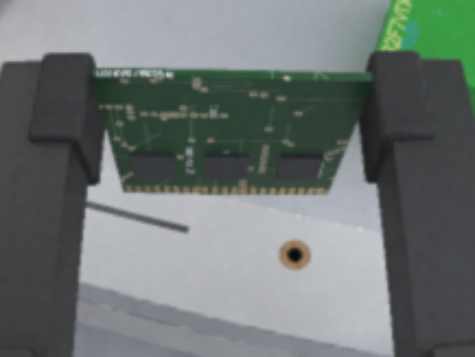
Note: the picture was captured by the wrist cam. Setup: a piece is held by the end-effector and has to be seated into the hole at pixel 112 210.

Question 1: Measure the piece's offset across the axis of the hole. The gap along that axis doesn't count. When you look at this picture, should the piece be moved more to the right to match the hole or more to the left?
left
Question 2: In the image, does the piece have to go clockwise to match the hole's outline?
Yes.
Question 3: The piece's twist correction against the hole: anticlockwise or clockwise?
The twist correction is clockwise.
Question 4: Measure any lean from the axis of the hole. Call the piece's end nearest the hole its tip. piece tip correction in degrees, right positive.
2
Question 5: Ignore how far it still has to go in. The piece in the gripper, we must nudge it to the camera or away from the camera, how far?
Away from the camera, 20.2 mm.
